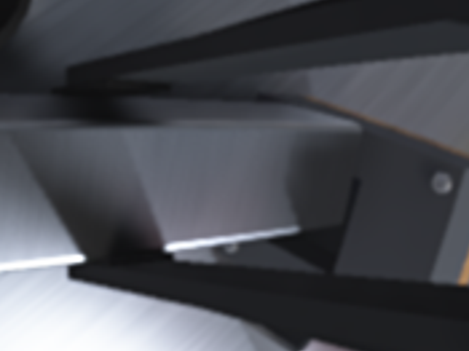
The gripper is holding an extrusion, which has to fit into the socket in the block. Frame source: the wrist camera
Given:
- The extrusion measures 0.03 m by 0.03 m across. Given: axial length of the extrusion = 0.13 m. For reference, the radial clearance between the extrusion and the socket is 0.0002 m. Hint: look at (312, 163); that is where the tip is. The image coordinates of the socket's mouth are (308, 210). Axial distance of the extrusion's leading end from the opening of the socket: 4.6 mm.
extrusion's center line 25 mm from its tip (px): (261, 165)
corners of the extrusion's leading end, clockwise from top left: (282, 102), (363, 125), (341, 227), (264, 197)
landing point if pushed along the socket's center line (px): (320, 163)

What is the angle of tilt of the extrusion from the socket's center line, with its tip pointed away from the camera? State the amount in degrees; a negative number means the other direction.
0

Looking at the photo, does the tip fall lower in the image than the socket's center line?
no

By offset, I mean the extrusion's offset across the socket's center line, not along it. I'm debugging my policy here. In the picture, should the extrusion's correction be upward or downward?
Downward

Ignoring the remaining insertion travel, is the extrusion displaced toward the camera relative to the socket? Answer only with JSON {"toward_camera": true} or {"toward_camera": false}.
{"toward_camera": true}

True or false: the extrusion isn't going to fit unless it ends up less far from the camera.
False

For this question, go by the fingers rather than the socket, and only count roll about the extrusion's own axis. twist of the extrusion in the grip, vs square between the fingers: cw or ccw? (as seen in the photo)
cw

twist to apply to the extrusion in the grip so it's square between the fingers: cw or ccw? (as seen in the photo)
ccw

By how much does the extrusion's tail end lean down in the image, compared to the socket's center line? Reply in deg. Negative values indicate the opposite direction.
1

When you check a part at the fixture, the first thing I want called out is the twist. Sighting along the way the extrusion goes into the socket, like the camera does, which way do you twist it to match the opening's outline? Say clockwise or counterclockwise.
clockwise

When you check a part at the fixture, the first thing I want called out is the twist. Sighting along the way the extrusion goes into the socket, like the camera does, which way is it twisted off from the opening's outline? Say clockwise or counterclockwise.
counterclockwise
